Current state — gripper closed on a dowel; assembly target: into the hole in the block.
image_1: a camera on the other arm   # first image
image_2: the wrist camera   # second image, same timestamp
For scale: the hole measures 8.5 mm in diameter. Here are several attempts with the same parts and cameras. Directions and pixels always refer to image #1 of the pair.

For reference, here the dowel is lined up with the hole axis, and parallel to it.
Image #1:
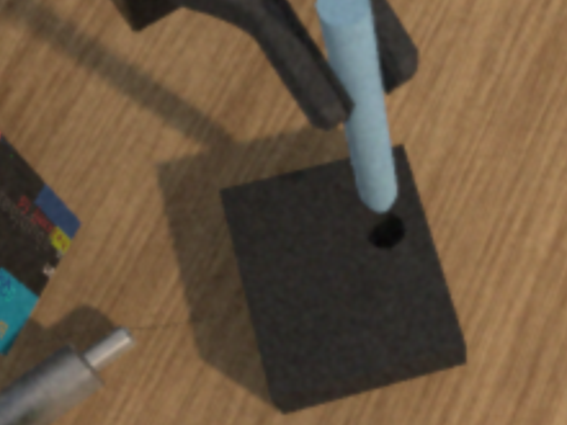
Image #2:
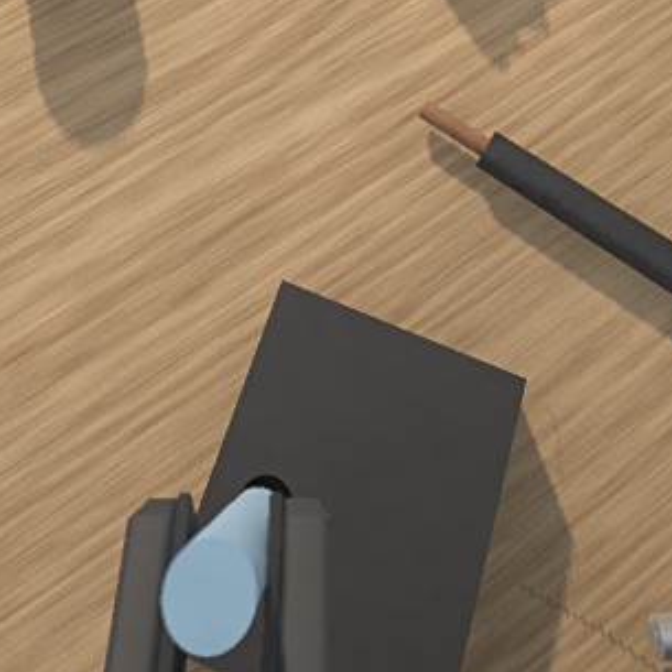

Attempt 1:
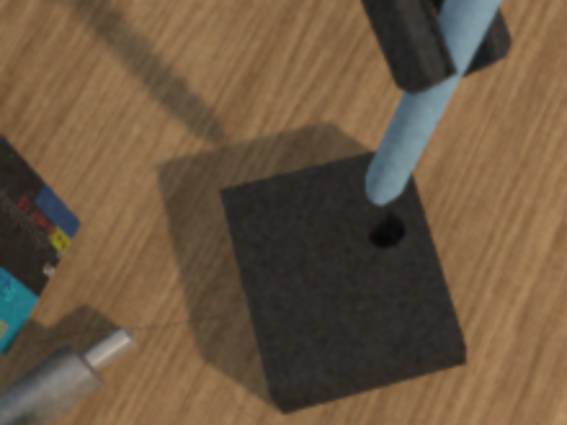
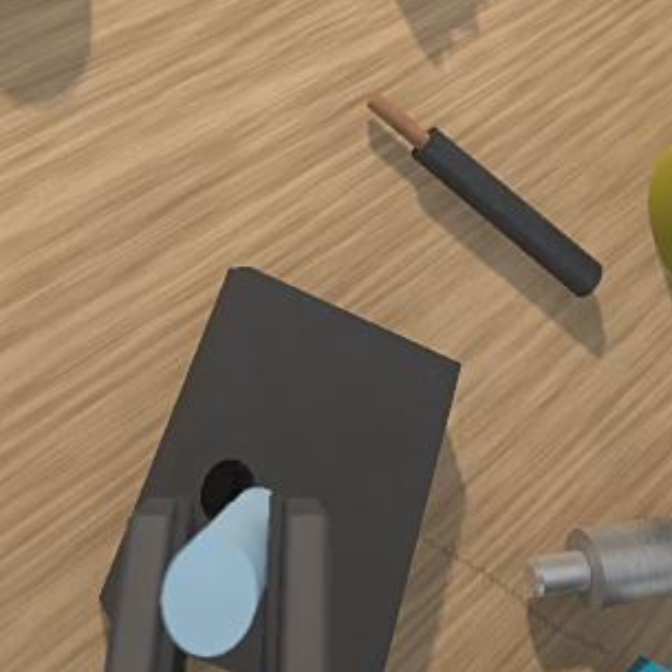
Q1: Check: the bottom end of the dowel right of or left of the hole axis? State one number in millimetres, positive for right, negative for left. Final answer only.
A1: -0.1
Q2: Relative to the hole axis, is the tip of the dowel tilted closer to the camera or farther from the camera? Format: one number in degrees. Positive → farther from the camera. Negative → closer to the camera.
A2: -4
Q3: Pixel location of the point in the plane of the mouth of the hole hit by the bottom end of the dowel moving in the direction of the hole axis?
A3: (384, 229)

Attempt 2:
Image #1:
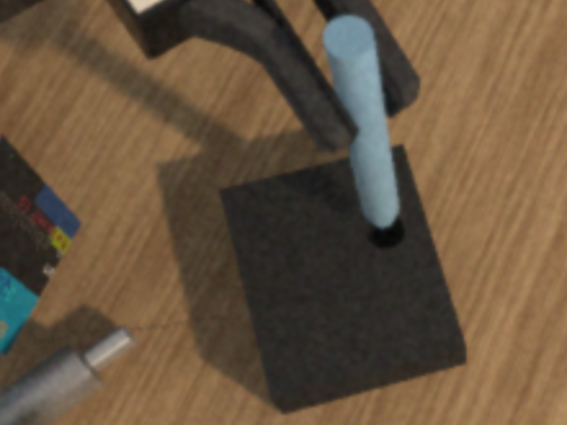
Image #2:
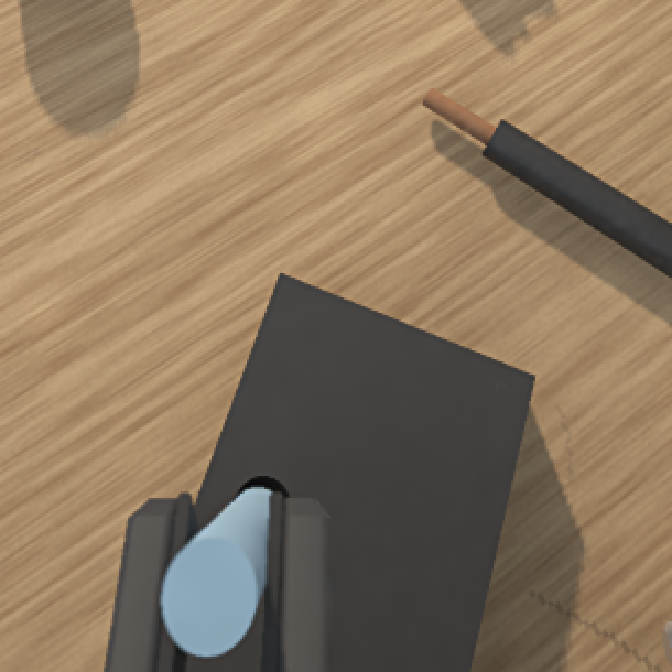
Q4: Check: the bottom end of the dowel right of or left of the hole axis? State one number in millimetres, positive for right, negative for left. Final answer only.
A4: -0.1
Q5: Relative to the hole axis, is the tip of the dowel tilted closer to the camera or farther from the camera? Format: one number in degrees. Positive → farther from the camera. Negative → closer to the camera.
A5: 0
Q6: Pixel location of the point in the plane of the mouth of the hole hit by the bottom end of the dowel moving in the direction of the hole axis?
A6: (384, 229)
